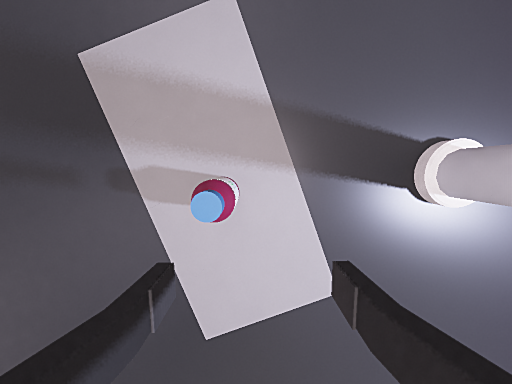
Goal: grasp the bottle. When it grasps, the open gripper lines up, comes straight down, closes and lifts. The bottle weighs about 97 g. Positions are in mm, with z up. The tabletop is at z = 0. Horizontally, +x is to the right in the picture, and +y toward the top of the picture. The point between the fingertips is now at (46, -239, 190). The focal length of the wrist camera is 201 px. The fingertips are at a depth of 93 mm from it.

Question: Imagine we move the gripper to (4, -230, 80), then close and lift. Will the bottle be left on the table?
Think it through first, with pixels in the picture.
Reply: Open fingertips: (174, 210) and (247, 209)
Their height above the table: 80 mm
Way in: clear.
The fingers overlap it by 22 mm from their tips.
Width at the pads: 32 mm
Once gripped, the pads press on it about 30° from head-on.
Weight: about 97 g
Center of mass: (217, 197), 7 mm horizontally from the middle of where it's gripped
The pads can hold that.
Answer: No

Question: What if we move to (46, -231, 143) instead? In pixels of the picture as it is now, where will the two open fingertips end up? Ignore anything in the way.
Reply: (201, 229) and (305, 229)

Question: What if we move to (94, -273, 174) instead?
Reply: (274, 319) and (401, 317)

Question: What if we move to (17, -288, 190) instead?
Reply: (119, 375) and (267, 372)

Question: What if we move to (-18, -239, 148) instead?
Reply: (101, 245) and (210, 244)

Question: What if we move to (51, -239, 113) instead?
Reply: (215, 228) and (301, 228)

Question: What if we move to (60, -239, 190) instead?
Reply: (204, 279) and (360, 277)

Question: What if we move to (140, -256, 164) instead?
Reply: (349, 280) and (467, 279)

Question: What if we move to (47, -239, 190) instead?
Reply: (175, 279) and (331, 278)
